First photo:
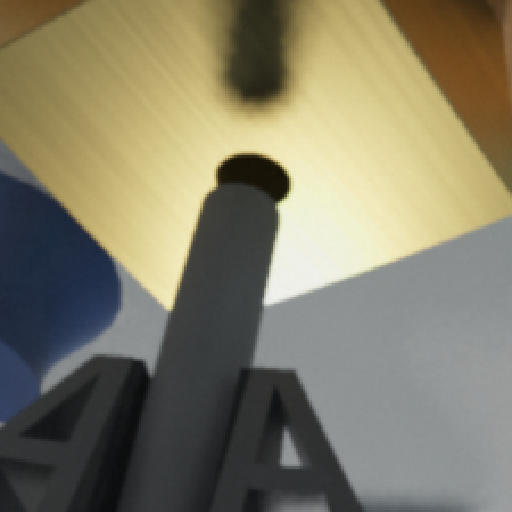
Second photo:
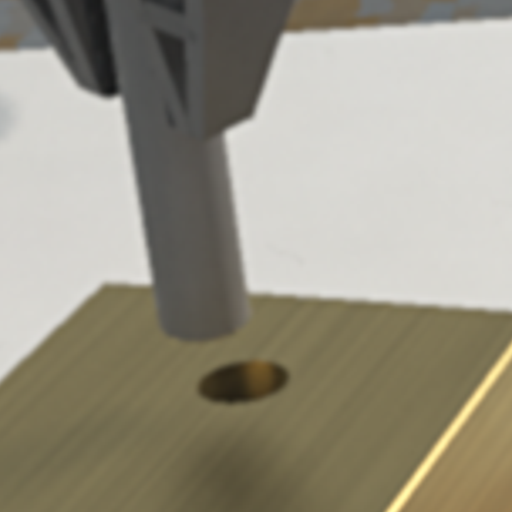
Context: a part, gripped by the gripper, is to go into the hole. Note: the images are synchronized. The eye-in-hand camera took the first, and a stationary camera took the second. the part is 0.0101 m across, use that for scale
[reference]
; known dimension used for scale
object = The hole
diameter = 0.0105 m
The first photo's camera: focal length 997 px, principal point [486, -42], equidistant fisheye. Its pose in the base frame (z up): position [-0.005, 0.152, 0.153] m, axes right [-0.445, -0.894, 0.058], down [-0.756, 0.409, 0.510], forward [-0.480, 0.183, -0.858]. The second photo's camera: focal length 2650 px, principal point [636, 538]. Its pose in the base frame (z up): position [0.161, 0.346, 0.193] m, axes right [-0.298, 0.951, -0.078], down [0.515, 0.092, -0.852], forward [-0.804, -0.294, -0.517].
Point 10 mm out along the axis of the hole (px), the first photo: [243, 236]
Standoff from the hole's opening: 0.0088 m
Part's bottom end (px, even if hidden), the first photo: [241, 209]
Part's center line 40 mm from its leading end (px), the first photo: [175, 495]
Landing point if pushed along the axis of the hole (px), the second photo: [218, 393]
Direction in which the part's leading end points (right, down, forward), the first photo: [-0.01, -0.51, 0.86]
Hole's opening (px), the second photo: [243, 381]
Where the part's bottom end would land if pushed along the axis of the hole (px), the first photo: [250, 161]
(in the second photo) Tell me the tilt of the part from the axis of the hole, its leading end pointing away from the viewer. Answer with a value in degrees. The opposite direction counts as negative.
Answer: 2
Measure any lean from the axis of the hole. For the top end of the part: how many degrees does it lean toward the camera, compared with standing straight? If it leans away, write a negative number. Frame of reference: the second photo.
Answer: +2°
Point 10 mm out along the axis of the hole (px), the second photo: [229, 302]
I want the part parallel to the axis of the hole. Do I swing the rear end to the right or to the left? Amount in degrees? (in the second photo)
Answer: Left, 1°
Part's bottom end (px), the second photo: [205, 323]
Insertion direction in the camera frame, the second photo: [0.08, 0.85, 0.52]
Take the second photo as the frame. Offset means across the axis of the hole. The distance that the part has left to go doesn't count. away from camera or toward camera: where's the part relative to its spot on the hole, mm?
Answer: toward camera, 1.8 mm
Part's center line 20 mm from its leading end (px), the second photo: [180, 158]
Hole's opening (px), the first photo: [253, 181]
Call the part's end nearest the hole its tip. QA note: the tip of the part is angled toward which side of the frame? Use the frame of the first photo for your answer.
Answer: Right
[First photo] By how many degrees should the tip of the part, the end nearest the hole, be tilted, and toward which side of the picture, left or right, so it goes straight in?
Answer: 3° to the left
